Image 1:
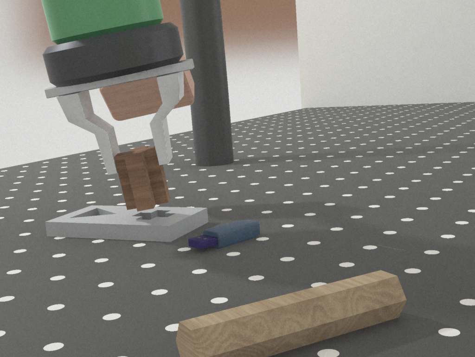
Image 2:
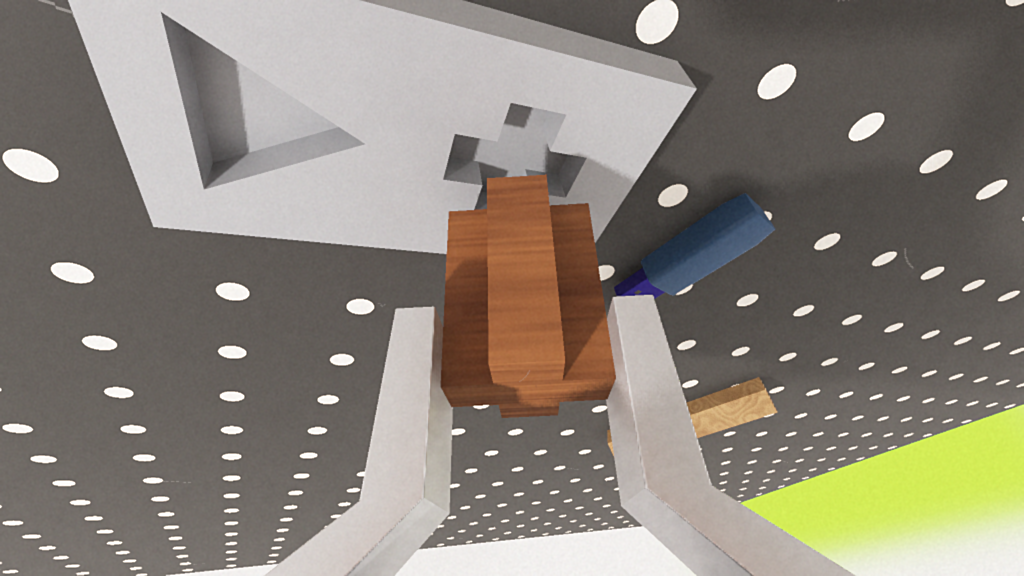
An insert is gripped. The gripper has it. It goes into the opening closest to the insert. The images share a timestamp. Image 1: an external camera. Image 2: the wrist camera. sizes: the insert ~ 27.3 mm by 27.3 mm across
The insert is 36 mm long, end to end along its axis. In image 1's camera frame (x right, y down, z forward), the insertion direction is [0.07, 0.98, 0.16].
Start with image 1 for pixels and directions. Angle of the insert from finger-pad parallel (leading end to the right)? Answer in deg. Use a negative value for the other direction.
0.0
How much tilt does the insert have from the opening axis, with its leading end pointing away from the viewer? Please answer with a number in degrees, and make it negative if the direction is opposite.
3.1
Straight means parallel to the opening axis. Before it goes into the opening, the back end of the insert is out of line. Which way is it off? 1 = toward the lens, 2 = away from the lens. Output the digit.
1
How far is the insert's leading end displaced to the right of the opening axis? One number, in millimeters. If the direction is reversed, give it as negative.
-2.3
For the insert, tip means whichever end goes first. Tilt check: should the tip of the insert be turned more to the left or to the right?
left
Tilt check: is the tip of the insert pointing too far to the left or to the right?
right
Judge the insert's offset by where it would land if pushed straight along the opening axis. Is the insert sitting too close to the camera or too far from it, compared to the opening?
Too close
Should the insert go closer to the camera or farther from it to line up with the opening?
Farther
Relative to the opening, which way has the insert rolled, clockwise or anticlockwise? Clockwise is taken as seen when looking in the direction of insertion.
anticlockwise
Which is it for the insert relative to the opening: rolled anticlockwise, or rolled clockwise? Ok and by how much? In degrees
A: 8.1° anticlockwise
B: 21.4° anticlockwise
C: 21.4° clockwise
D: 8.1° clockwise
B
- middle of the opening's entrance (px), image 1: (153, 214)
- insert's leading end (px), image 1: (149, 204)
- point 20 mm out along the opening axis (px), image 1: (150, 185)
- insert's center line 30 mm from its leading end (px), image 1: (138, 159)
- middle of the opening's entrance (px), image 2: (515, 168)
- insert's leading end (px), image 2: (519, 224)
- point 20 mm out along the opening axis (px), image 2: (533, 241)
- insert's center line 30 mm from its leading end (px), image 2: (526, 361)
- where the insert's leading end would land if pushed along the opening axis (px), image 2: (512, 195)
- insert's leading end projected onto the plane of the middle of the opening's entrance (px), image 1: (150, 217)
